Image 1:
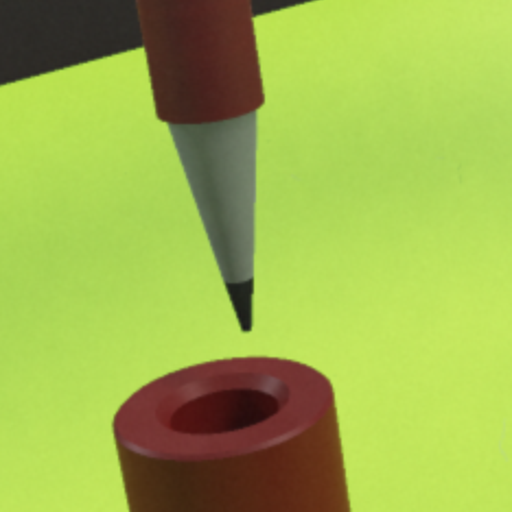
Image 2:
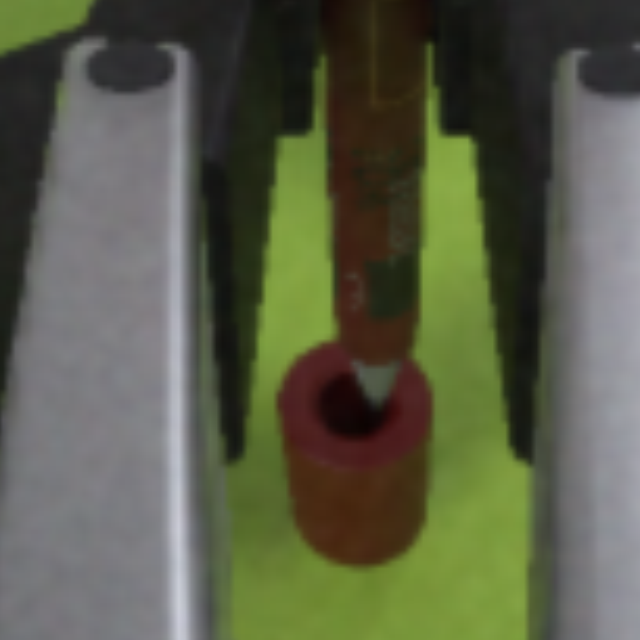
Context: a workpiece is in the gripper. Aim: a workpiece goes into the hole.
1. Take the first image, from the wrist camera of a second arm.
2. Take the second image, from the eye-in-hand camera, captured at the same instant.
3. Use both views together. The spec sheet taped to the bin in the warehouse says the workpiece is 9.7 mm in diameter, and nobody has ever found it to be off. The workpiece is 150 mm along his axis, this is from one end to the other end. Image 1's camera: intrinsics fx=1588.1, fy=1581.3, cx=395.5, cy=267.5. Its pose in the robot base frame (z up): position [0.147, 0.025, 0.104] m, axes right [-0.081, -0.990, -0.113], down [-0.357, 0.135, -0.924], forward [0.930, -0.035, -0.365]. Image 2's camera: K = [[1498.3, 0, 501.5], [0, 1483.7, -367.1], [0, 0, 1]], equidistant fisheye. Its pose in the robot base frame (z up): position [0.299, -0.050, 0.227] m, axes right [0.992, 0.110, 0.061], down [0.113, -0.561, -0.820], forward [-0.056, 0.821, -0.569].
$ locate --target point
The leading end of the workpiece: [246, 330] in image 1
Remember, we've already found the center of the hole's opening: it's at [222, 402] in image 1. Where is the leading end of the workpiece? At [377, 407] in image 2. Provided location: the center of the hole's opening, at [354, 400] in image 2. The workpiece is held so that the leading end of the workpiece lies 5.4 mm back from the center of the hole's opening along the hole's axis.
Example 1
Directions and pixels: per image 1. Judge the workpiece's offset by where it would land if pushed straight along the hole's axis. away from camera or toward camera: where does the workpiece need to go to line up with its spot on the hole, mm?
toward camera, 3.2 mm
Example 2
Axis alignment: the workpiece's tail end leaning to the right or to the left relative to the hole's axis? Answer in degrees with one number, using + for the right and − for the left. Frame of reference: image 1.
0
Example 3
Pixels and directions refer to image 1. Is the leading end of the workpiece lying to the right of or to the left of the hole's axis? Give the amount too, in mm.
3.3 mm right
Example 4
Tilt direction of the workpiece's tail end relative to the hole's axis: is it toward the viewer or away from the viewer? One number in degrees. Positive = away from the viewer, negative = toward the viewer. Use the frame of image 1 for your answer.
0
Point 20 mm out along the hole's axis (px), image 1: [188, 200]
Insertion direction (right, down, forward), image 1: [0.11, 0.92, 0.36]
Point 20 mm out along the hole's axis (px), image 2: [352, 332]
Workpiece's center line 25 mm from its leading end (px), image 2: [376, 318]
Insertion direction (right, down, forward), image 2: [-0.06, 0.82, 0.57]
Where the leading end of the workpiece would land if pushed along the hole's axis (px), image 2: [377, 424]
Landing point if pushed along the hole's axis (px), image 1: [255, 382]
